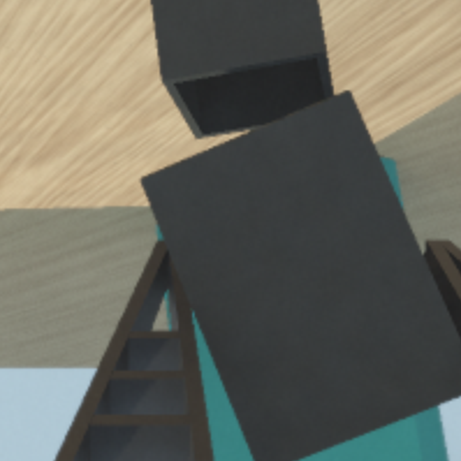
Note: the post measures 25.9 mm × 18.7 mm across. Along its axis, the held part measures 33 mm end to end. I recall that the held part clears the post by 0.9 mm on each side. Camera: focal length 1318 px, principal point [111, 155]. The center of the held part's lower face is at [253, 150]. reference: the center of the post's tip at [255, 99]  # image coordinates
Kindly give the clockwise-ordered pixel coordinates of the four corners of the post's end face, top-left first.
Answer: [161, 80], [325, 51], [338, 115], [196, 139]
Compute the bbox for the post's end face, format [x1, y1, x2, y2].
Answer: [161, 51, 338, 139]
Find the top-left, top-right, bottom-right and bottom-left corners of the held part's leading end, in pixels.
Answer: [138, 177], [349, 88], [349, 128], [176, 201]
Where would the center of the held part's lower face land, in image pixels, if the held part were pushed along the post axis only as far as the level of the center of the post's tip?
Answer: [244, 94]
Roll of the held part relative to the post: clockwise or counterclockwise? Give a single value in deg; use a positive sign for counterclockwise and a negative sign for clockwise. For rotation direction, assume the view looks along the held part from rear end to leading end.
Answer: 0
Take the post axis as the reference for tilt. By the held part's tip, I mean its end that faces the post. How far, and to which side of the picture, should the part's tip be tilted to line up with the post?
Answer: 14° to the right
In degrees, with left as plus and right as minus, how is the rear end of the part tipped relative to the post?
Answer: -14°
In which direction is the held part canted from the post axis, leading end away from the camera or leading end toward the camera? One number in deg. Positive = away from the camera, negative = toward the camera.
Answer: -7
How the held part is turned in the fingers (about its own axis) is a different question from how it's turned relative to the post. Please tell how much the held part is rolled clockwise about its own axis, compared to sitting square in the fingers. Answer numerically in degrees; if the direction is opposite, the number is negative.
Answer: -12
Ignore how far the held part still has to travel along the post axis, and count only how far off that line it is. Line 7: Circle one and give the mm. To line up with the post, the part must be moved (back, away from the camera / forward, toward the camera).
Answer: Back, away from the camera, 2.7 mm
